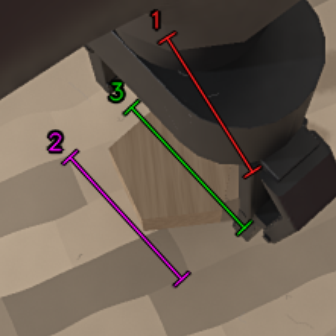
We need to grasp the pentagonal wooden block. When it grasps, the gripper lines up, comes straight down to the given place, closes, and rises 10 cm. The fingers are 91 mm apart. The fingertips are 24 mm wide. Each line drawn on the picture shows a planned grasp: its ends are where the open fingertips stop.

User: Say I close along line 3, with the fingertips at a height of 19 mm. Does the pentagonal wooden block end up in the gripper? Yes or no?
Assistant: Yes
